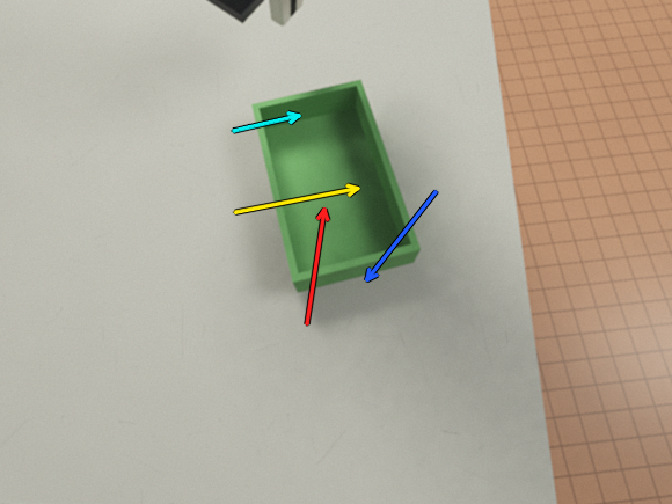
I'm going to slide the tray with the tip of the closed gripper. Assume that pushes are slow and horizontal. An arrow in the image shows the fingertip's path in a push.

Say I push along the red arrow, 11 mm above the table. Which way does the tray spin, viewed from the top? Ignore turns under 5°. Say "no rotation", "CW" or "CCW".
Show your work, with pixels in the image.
The push goes from (307, 323) to (324, 209).
In the image, it goes mostly up.
The center of mass is at (330, 184).
The push's line passes through the center of mass.
Pushing up, through the center of mass, slides it with almost no turn.
Answer: no rotation
